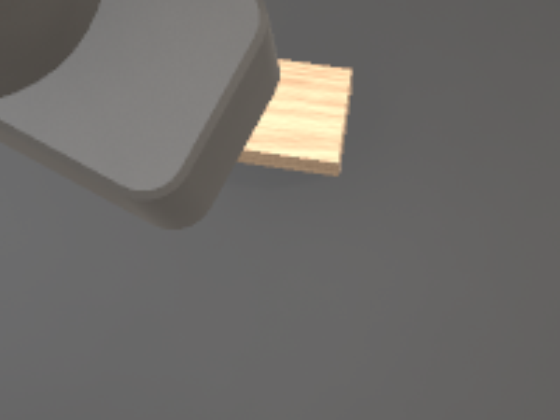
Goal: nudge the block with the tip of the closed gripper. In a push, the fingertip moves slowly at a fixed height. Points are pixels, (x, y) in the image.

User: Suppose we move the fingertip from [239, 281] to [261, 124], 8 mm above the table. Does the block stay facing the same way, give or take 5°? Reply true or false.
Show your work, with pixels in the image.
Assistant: In the image, it goes mostly up.
The center of mass is at [285, 115].
The push's line passes left of the center of mass.
Pushing up, left of the center of mass, turns it clockwise.
Answer: false
